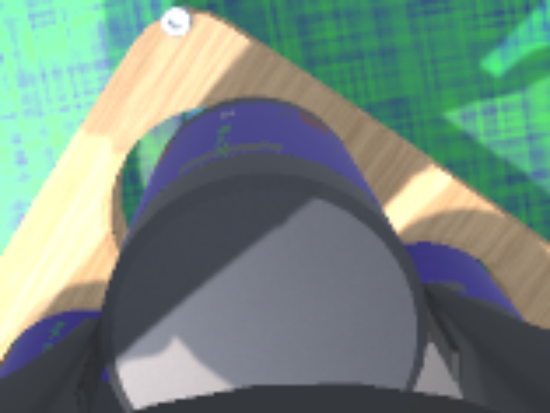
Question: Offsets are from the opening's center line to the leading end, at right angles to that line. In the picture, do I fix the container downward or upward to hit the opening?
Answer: Fix it downward in the picture.
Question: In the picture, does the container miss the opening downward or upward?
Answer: It misses upward in the picture.
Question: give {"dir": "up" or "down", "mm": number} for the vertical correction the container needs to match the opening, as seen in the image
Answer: {"dir": "down", "mm": 3.8}
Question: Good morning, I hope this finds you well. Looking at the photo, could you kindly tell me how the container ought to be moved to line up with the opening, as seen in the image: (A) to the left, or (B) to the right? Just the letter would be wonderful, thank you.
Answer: A
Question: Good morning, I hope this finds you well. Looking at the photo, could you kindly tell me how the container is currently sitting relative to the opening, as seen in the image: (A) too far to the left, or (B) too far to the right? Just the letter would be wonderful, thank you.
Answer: B
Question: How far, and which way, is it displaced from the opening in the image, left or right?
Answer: 8.7 mm right
